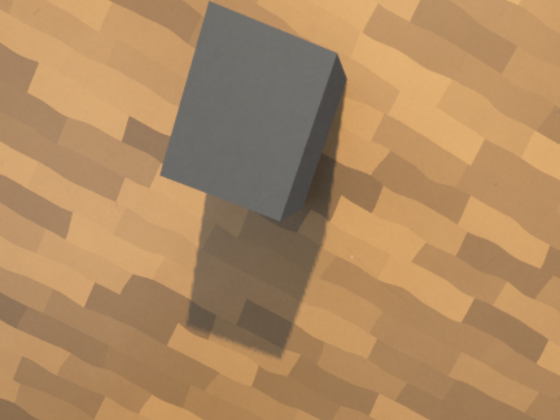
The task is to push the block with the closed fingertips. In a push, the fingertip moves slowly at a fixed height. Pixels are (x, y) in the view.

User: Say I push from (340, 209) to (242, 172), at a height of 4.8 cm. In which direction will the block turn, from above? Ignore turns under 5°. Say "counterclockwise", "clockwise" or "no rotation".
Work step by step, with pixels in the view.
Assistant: In the view, it goes mostly left.
The center of mass is at (263, 122). Projected to the push's height, it's at (251, 118).
The push's line passes below the center of mass.
Pushing left, below the center of mass, turns it clockwise.
Answer: clockwise
